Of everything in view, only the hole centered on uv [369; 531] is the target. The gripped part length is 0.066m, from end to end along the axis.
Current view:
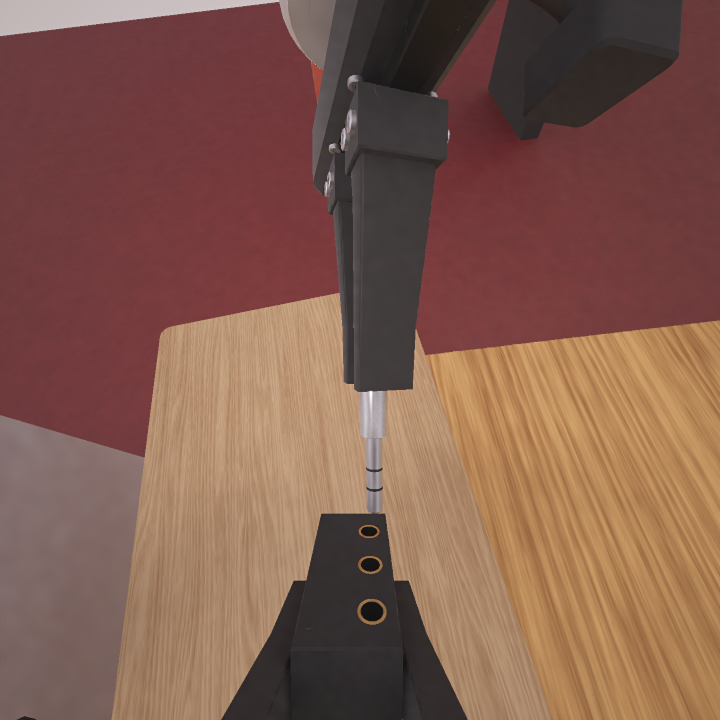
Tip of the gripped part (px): (374, 510)
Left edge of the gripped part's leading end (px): (369, 510)
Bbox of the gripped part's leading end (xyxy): [369, 507, 380, 513]
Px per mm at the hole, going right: 2.4
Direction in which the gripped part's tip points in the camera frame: [0.01, 1.00, 0.06]
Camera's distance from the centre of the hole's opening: 14.8 cm
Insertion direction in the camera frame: [0.00, 1.00, 0.08]
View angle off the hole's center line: 57°
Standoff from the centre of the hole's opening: 0.0131 m
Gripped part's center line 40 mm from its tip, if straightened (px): (375, 408)
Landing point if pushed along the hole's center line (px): (374, 542)
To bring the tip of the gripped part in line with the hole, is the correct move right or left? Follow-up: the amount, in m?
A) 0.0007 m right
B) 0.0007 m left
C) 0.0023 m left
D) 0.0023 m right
C
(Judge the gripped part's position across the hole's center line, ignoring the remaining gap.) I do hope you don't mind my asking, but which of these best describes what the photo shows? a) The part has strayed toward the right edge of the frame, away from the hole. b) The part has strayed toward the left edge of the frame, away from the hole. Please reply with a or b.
a
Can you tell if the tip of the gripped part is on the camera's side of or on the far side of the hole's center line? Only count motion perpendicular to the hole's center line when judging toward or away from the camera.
Camera's side
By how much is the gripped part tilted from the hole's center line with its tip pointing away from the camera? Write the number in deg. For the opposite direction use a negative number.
-1
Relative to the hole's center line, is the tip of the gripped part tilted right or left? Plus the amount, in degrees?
Right, 1°
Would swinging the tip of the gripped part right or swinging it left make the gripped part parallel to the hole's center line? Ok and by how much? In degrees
Left, 1°
